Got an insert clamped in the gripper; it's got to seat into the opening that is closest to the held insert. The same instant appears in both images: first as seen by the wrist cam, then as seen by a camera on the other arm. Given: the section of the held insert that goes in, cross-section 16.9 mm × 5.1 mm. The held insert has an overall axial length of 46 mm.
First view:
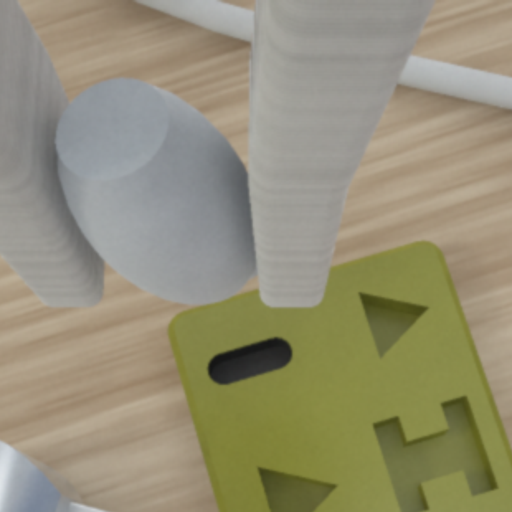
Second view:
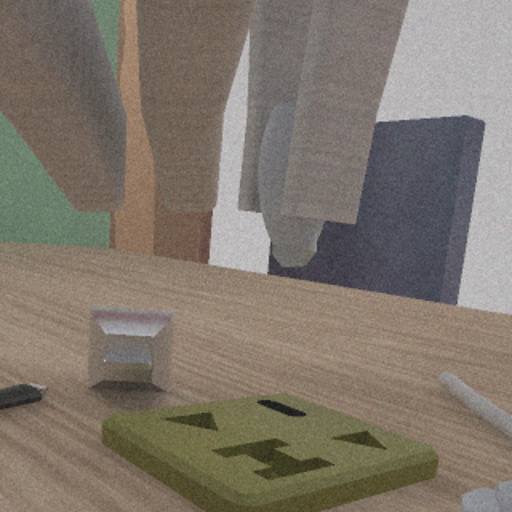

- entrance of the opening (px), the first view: (250, 361)
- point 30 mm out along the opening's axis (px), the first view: (236, 310)
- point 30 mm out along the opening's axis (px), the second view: (291, 312)
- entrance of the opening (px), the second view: (281, 408)
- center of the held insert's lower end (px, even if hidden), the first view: (223, 281)
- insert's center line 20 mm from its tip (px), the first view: (185, 229)
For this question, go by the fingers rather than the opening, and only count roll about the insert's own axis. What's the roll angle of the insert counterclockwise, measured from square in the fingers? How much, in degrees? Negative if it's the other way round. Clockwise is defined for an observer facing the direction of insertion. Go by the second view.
14
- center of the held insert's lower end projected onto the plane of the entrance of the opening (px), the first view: (246, 362)
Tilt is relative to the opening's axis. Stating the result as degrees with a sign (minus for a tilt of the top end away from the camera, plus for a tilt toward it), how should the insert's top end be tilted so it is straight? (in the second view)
+7°
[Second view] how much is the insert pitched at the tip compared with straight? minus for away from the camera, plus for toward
+7°
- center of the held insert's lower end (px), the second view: (294, 266)
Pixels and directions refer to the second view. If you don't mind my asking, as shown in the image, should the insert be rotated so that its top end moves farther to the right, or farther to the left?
Its top end should move 6° farther to the right.
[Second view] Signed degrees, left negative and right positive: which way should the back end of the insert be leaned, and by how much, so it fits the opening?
+6°
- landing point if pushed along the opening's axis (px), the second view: (279, 407)
